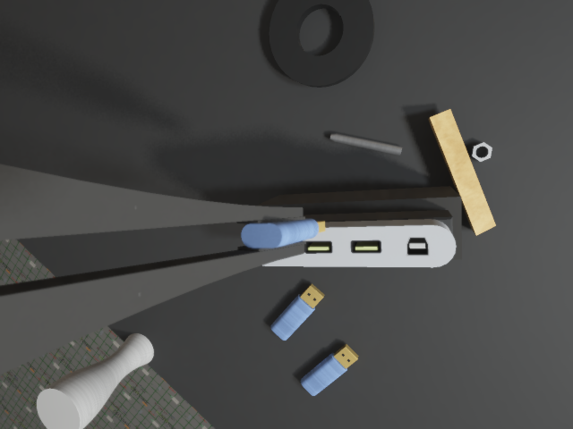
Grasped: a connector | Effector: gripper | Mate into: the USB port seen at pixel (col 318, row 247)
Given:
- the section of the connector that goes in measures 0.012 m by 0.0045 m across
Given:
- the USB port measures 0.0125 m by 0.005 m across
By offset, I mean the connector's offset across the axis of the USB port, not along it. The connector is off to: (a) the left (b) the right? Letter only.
a

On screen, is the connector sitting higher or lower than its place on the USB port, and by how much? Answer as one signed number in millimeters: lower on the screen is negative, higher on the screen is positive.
+11.9 mm

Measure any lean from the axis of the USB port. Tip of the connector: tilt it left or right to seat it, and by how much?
Left by 8.5°

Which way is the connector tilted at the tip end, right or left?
Right

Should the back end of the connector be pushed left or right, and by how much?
Right, 8.5°

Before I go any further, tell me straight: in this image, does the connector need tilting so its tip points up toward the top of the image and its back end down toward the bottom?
Yes

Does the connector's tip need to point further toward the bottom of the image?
No

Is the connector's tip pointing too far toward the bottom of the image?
Yes
